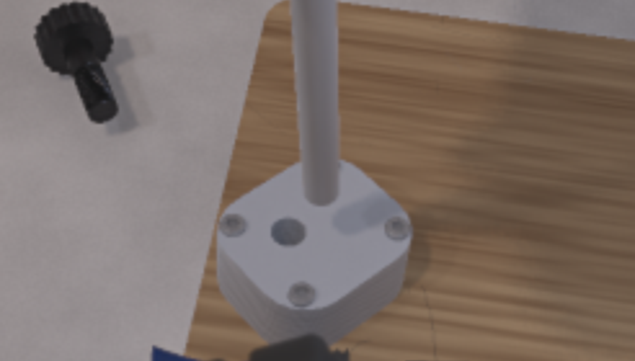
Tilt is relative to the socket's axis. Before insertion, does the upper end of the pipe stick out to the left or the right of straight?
left
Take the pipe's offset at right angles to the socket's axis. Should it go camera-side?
No.
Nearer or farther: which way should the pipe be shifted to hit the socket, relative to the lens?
Farther
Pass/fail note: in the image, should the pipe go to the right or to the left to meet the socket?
To the left
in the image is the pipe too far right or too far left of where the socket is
too far right
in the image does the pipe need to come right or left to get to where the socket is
left
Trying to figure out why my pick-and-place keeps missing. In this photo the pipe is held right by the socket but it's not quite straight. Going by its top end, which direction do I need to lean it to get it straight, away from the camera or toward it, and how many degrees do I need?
Away from the camera, 11.4°
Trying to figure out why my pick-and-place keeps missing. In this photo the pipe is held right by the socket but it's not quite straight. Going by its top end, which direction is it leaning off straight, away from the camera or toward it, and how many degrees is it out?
Toward the camera, 11.4°
